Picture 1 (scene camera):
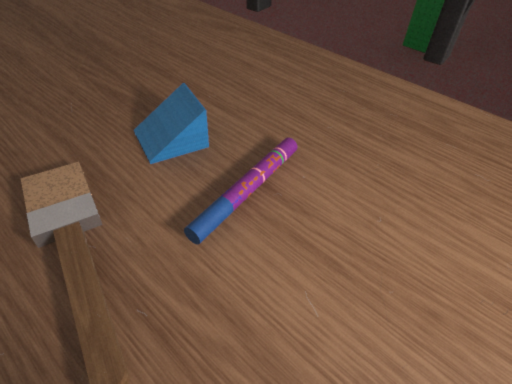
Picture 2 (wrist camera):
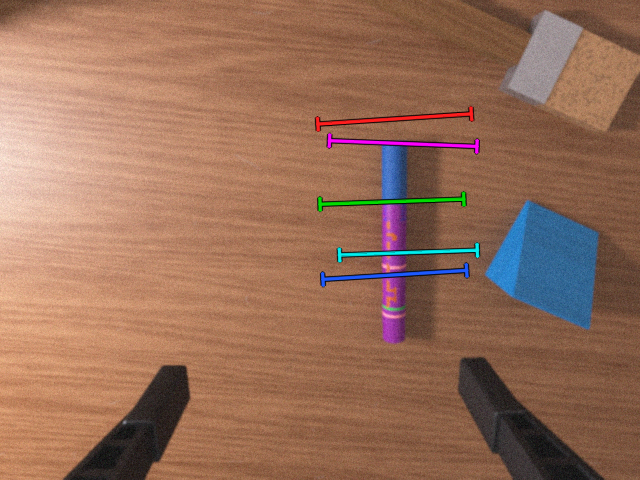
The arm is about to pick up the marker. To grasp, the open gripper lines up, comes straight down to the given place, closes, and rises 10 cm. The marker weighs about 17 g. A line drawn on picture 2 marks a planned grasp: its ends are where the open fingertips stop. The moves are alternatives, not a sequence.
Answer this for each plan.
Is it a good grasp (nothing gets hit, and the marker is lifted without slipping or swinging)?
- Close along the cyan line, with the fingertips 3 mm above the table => Yes
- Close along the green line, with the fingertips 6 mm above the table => Yes
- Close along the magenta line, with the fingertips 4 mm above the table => Yes
